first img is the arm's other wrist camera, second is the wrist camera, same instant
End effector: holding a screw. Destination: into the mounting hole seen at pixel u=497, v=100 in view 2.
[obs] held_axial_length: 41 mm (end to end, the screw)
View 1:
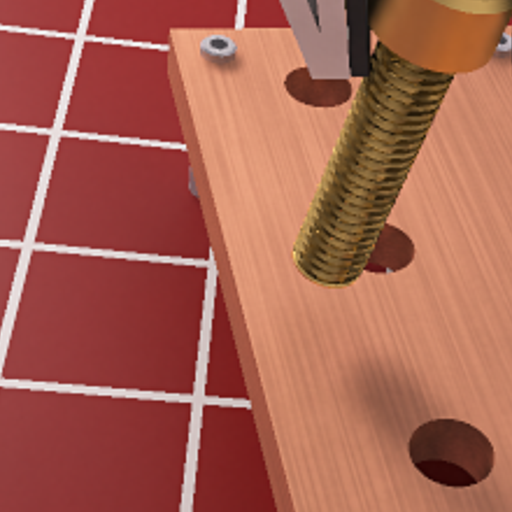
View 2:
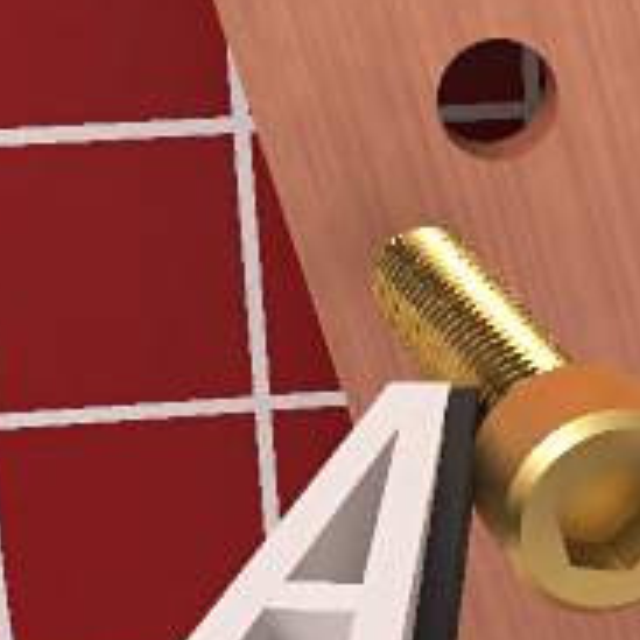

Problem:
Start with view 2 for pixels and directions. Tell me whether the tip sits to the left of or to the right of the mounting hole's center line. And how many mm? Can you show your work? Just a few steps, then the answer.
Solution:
Tip at [424, 277], mounting hole at [497, 100]
Gap along the axis ≈ 7.0 mm
Pushed straight in, it lands at [415, 253]
Its miss has a component of 84.1 px left
Scale that way ≈ 13.6 px/mm
Offset = 84.1 / 13.6 = 6.2 mm
So: 6.2 mm left
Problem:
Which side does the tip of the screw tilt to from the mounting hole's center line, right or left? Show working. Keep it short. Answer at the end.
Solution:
Tip at [424, 277]
30 mm back along its center line: [554, 442]
If it were straight, that would be at [470, 411]
The difference has a component of 84.9 px right
At about 16.99 px/mm, that's 84.9 / 16.99 = 5.0 mm
Its tail end leans asin(5.0 / 30) = 10° that way, so its tip points left
So: Left
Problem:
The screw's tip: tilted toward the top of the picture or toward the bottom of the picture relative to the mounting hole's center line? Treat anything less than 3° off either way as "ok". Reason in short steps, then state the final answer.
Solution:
Tip at [424, 277]
30 mm back along its center line: [554, 442]
If it were straight, that would be at [470, 411]
The difference has a component of 37.7 px toward the bottom of the picture
At about 16.18 px/mm, that's 37.7 / 16.18 = 2.3 mm
Its tail end leans asin(2.3 / 30) = 4° that way, so its tip points toward the top of the picture
So: Up
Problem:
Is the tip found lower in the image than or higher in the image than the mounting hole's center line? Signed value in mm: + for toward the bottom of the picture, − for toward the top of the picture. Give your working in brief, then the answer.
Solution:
Tip at [424, 277], mounting hole at [497, 100]
Gap along the axis ≈ 7.0 mm
Pushed straight in, it lands at [415, 253]
Its miss has a component of 150.4 px toward the bottom of the picture
Scale that way ≈ 13.49 px/mm
Offset = 150.4 / 13.49 = 11.1 mm
So: 11.1
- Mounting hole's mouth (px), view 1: [376, 246]
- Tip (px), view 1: [326, 261]
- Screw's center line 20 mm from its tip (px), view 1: [385, 128]
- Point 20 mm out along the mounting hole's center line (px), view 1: [404, 108]
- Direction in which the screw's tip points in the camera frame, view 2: [-0.30, -0.41, 0.86]
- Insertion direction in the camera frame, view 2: [-0.14, -0.36, 0.92]
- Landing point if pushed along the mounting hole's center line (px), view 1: [318, 308]
